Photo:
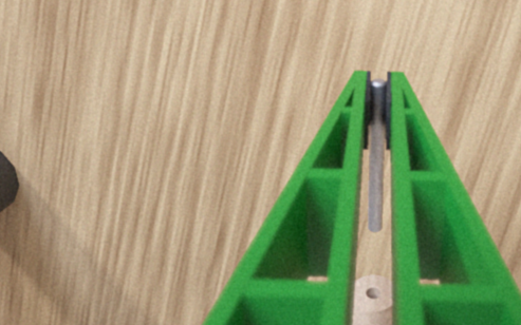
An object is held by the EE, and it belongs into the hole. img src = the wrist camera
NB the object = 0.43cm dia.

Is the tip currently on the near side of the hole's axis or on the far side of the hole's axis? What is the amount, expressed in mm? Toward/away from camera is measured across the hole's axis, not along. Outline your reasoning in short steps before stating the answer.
Tip at (374, 228), hole at (373, 292)
Gap along the axis ≈ 24.3 mm
Pushed straight in, it lands at (373, 294)
Its miss has a component of 2.3 px to the near side
Scale that way ≈ 2.62 px/mm
Offset = 2.3 / 2.62 = 0.9 mm
=> Near side, 0.9 mm
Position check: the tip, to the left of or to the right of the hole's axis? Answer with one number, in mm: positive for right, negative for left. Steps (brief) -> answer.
Tip at (374, 228), hole at (373, 292)
Gap along the axis ≈ 24.3 mm
Pushed straight in, it lands at (373, 294)
Its miss has a component of 0.2 px left
Scale that way ≈ 3.28 px/mm
Offset = 0.2 / 3.28 = 0.1 mm
=> -0.1
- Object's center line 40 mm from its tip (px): (378, 104)
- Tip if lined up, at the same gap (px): (375, 226)
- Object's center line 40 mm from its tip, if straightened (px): (378, 104)
